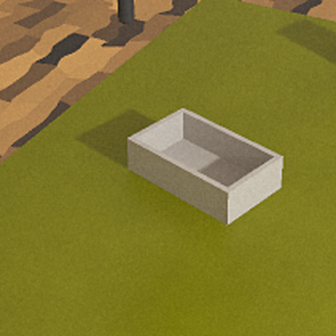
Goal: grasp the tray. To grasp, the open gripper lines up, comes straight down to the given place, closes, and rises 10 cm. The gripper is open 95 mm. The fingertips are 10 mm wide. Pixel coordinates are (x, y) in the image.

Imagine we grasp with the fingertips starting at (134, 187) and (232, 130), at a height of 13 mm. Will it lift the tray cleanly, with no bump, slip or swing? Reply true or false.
true
